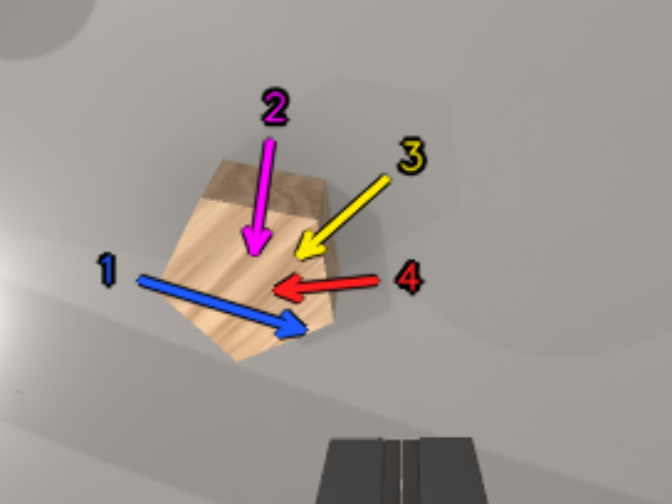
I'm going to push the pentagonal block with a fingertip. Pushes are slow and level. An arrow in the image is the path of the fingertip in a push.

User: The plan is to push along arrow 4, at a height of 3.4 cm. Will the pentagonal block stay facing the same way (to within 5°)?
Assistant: No.
